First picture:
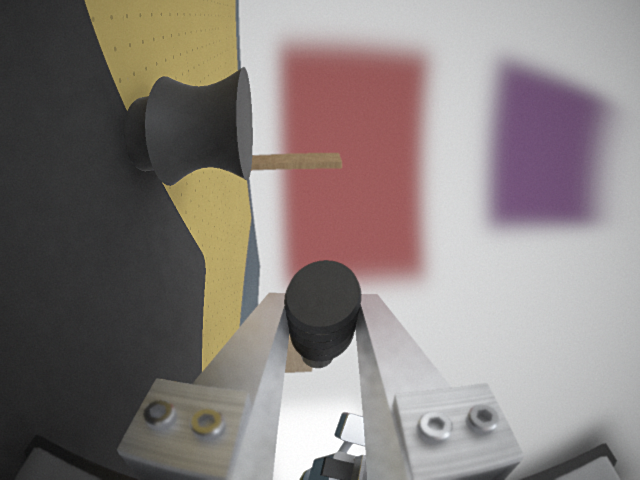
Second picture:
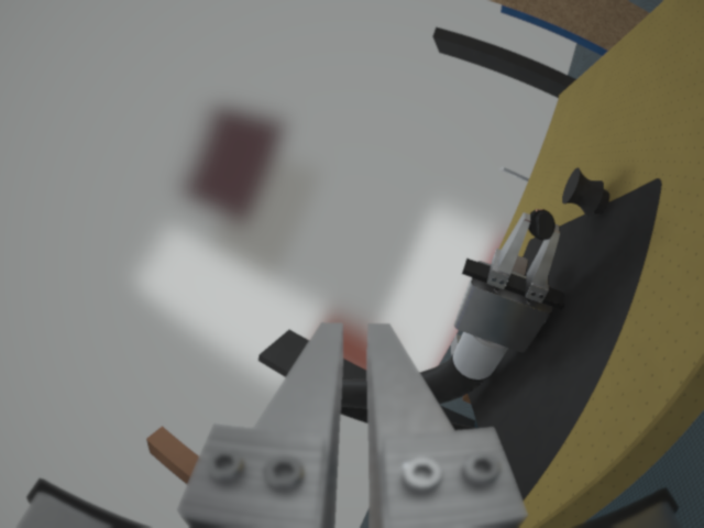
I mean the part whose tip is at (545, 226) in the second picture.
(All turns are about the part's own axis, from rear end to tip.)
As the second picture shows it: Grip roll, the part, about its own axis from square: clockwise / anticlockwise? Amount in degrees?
20° anticlockwise
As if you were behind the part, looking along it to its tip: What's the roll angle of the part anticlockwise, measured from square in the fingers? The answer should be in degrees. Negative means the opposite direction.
-20
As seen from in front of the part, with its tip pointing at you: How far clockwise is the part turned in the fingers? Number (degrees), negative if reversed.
-20
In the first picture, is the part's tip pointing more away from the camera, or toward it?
Away
